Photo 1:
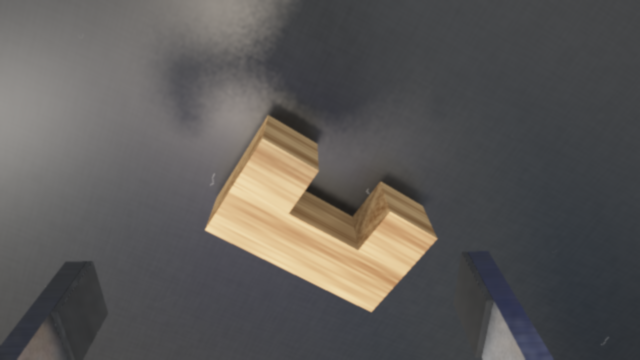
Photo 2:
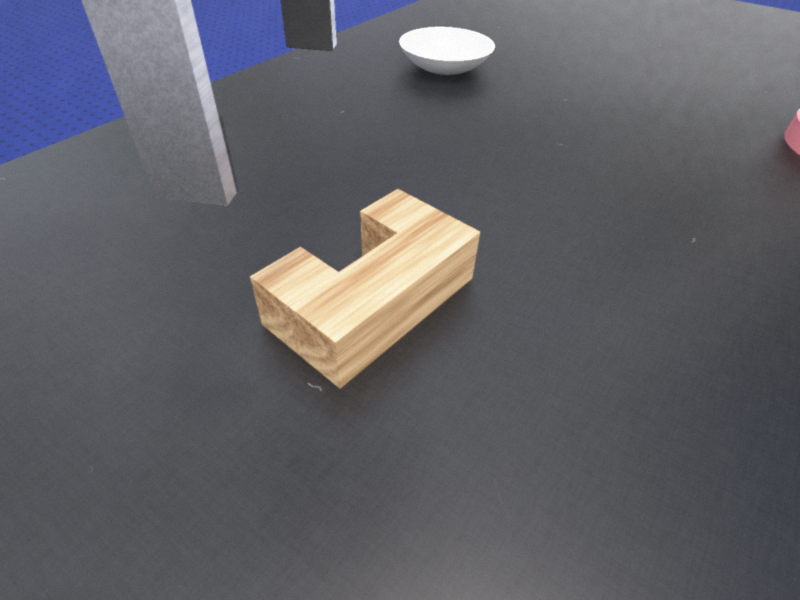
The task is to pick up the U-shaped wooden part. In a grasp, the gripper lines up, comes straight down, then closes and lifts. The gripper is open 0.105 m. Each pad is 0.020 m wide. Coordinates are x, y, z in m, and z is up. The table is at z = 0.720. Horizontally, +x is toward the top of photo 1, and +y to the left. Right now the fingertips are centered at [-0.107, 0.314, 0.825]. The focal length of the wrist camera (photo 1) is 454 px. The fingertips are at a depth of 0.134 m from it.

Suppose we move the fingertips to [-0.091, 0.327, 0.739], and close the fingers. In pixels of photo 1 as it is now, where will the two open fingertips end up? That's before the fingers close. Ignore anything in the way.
[140, 132] and [375, 127]

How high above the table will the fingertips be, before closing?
0.019 m

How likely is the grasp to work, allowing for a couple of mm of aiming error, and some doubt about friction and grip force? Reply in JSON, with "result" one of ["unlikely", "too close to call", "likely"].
{"result": "unlikely"}
